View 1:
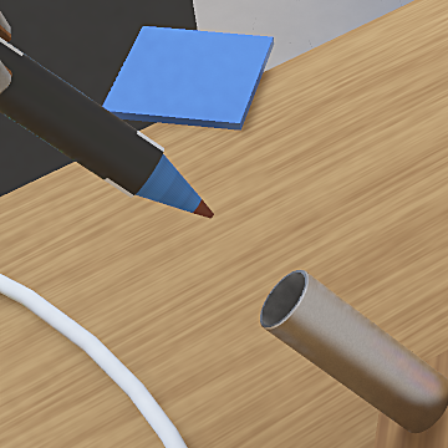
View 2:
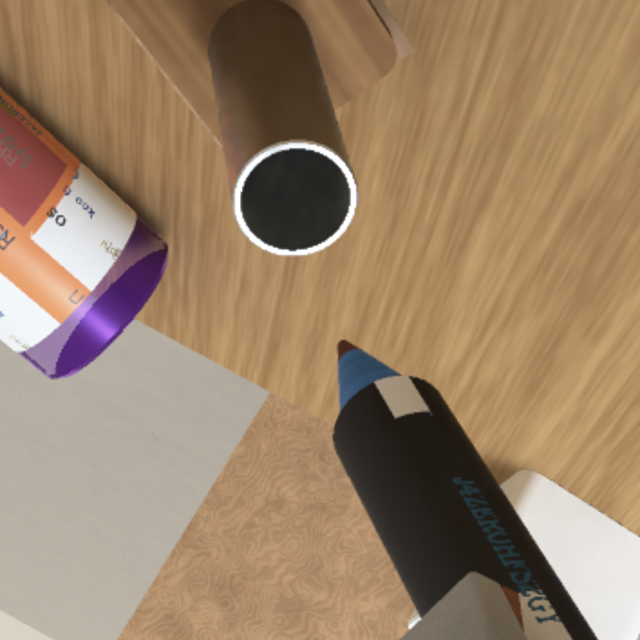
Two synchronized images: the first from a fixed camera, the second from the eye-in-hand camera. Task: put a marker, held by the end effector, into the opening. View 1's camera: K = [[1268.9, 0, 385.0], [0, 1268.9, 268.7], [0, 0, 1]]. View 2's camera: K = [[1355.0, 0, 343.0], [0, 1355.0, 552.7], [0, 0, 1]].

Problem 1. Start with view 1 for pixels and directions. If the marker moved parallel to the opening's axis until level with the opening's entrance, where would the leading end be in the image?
(291, 275)
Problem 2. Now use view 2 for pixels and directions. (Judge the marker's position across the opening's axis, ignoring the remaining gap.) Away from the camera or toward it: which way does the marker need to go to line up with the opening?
toward
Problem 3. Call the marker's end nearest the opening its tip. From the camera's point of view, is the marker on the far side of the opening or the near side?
The far side
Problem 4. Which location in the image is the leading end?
(342, 344)
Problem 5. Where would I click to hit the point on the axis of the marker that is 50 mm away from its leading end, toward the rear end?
(456, 542)
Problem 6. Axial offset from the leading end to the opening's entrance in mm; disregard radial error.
32.1 mm
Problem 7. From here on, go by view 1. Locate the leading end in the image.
(212, 216)
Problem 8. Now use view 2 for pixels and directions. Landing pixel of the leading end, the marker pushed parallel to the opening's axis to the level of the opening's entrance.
(317, 242)
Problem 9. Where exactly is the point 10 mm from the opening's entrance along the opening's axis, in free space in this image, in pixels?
(302, 229)
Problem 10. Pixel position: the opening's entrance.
(295, 200)
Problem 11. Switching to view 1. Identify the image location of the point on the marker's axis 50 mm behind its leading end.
(67, 119)
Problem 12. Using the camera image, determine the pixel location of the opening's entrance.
(283, 298)
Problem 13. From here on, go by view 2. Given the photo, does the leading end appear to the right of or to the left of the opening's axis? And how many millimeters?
right, 2.0 mm
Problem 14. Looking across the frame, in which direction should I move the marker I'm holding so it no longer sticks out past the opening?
To the left.
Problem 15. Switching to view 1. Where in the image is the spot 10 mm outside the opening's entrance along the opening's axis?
(258, 280)
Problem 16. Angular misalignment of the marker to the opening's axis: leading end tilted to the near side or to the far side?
near side
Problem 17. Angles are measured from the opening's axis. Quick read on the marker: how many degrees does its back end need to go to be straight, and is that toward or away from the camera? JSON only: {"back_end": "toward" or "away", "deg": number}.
{"back_end": "toward", "deg": 9}
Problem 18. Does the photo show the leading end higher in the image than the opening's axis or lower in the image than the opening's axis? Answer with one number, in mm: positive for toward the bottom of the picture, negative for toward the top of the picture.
-7.2
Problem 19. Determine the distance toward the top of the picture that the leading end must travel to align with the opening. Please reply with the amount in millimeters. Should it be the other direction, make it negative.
-7.2
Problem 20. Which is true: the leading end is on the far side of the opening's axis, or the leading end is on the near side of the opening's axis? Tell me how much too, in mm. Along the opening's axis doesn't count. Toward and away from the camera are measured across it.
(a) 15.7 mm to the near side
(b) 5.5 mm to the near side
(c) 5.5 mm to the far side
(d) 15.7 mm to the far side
c
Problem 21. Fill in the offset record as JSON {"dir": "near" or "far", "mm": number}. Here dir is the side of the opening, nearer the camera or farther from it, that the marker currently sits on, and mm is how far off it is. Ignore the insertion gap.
{"dir": "far", "mm": 5.5}
